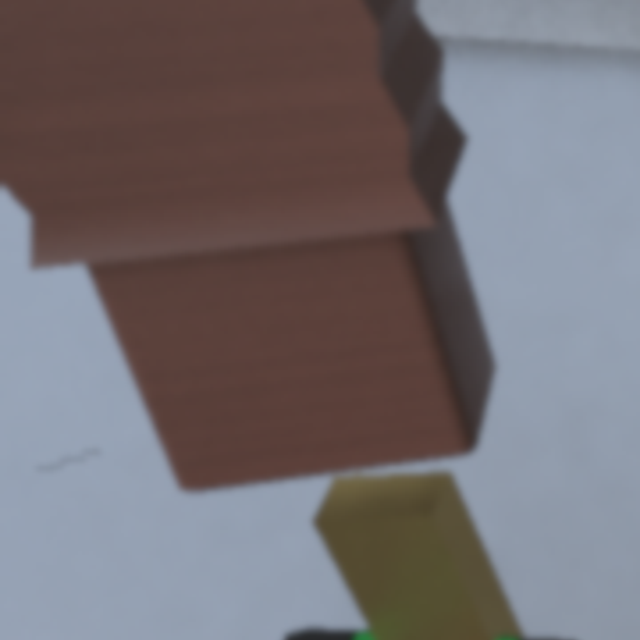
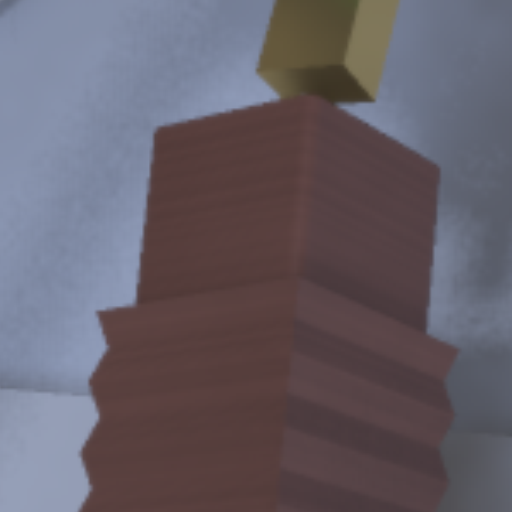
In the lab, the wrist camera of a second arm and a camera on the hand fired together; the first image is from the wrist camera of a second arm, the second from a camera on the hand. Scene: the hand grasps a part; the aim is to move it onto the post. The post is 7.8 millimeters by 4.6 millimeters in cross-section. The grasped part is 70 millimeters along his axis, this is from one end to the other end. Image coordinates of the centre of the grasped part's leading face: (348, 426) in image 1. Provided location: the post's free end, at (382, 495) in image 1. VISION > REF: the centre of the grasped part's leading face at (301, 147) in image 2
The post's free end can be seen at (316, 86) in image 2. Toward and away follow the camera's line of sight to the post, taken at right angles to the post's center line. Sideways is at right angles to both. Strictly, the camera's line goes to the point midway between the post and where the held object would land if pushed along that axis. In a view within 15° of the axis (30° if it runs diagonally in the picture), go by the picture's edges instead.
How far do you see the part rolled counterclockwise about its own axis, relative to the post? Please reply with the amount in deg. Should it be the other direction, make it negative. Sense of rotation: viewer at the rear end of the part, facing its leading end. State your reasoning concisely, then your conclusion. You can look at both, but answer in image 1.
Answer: Across its leading end, its midline runs from (203, 445) to (489, 408)
Matched to the post, that would run from (212, 432) to (483, 420)
So it's rolled about 12° counterclockwise
Final answer: 12
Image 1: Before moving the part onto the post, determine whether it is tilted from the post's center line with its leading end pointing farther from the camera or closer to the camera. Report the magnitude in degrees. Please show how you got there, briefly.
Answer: If it were straight, the part would be seen about 56° from end-on
It's seen about 66° from end-on
Its rear end leans 66 - 56 = 10° farther from the camera, so its leading end points closer to the camera
Final answer: closer, 10°
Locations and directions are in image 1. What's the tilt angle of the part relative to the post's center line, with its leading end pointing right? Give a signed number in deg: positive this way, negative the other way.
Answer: -6
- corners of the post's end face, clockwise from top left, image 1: (333, 476), (451, 470), (432, 515), (311, 521)
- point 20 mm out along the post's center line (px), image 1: (258, 240)
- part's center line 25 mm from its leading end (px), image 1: (211, 35)
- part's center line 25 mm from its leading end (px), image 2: (271, 449)
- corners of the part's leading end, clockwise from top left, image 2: (148, 126), (313, 89), (446, 167), (291, 198)
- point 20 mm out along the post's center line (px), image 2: (261, 298)
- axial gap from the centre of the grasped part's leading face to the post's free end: 5.9 mm
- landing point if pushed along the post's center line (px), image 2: (316, 87)
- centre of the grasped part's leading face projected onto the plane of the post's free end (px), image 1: (382, 495)
